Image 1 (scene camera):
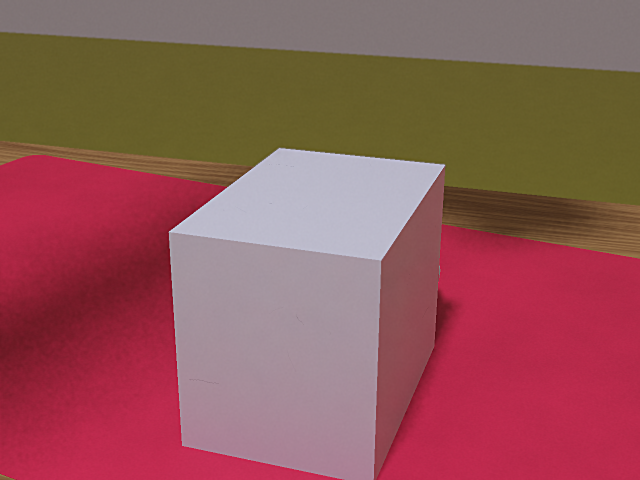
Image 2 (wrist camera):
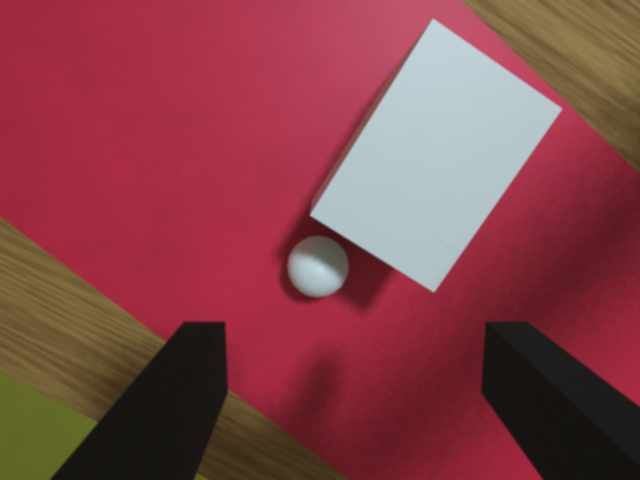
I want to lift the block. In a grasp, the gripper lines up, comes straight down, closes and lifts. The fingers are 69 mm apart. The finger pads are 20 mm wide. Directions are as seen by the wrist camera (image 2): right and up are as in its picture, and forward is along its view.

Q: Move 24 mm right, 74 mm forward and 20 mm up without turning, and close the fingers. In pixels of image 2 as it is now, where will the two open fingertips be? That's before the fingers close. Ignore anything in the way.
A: [317, 265] and [472, 265]

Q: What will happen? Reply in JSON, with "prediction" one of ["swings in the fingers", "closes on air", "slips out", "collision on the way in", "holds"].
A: {"prediction": "slips out"}
